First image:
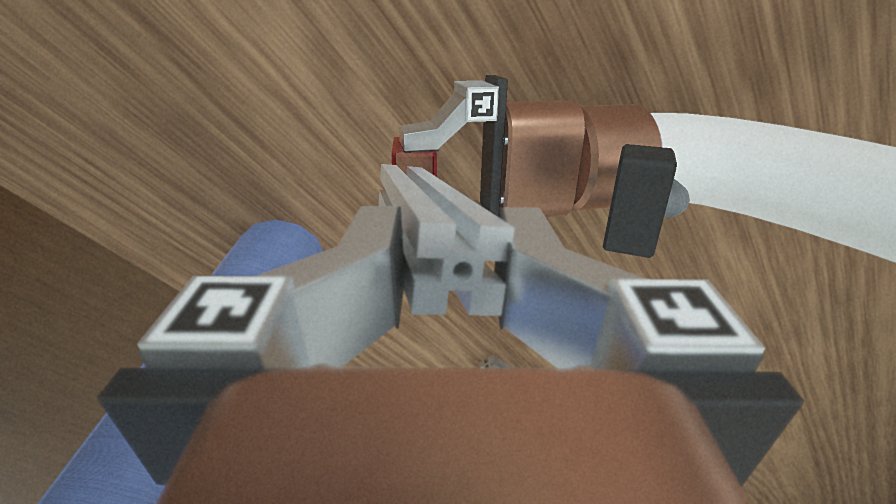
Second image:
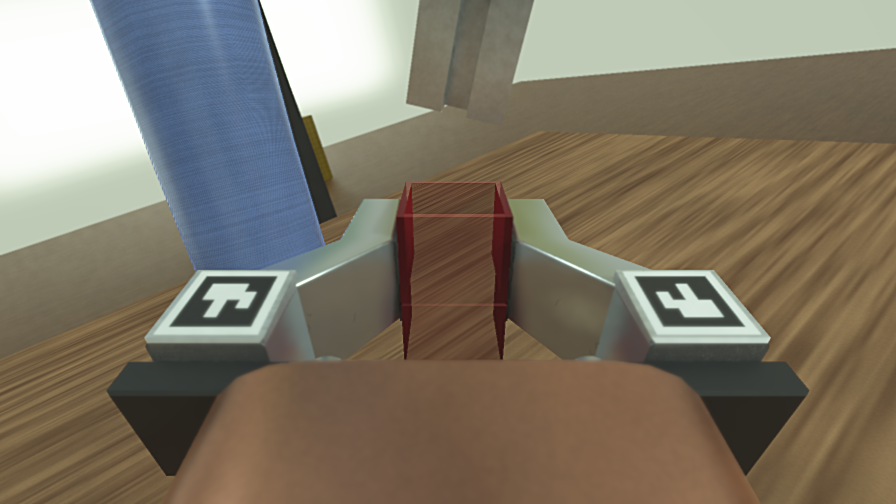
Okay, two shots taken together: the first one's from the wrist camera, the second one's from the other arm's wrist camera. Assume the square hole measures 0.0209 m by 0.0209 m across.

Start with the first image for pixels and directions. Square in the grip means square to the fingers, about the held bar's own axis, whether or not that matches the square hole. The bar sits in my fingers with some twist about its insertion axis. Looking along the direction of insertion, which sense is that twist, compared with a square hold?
Clockwise
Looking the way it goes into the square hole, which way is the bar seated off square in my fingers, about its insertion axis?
Clockwise
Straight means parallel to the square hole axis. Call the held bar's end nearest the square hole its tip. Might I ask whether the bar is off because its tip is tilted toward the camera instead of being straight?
No
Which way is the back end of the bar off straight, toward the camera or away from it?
Toward the camera, by 11°.
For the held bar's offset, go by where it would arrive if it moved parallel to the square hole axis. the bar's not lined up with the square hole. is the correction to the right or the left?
to the right
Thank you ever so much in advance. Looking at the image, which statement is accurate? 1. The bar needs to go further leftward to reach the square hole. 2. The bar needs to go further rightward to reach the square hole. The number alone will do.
2
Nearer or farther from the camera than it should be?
nearer
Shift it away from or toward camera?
Away
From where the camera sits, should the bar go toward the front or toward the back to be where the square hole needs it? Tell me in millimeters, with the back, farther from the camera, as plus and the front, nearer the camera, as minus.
+1 mm
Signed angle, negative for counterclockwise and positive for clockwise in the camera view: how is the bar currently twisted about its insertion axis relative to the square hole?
8°
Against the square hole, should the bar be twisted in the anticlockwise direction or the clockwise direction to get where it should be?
anticlockwise
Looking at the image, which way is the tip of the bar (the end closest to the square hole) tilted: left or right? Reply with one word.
left
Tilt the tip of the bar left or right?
Right
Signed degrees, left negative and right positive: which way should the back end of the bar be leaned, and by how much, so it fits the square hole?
-7°
